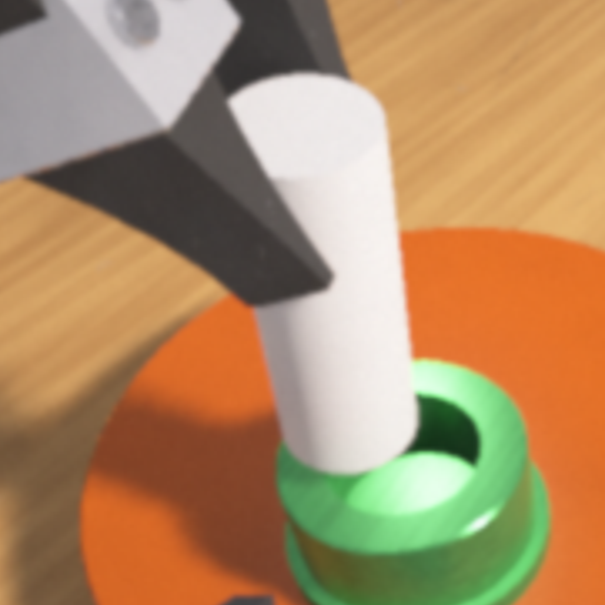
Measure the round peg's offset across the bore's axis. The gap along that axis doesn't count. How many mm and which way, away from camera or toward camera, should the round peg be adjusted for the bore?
3 mm toward the camera.
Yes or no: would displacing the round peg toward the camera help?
Yes
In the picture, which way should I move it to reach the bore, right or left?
right
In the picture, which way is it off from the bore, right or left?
left
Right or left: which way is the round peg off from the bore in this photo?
It's off to the left.
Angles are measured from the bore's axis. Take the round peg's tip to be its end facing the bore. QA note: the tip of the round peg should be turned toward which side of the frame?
Right
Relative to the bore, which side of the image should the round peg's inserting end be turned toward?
Right
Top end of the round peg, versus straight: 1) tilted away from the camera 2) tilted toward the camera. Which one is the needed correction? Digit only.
1
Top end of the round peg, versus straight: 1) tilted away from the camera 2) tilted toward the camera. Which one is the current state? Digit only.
2
